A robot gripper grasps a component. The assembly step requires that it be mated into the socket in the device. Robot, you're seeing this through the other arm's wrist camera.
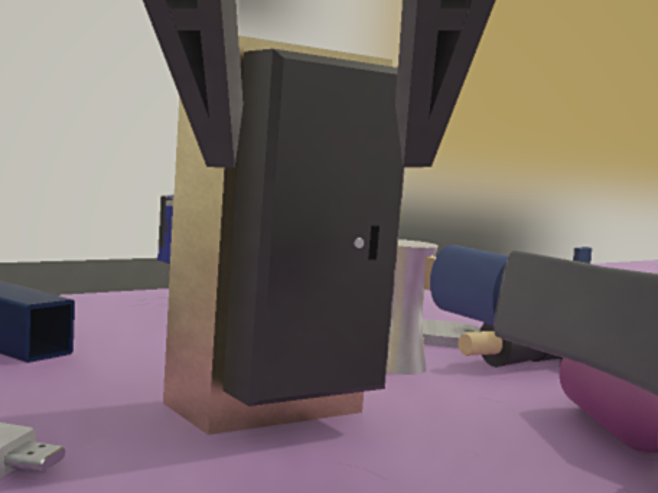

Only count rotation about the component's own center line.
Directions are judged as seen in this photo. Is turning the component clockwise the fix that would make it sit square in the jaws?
yes

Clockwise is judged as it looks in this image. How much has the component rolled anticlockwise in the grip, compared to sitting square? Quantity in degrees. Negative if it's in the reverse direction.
11

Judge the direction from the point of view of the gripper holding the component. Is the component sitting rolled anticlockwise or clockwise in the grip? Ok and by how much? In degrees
11° anticlockwise

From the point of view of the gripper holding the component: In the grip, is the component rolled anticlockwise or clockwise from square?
anticlockwise
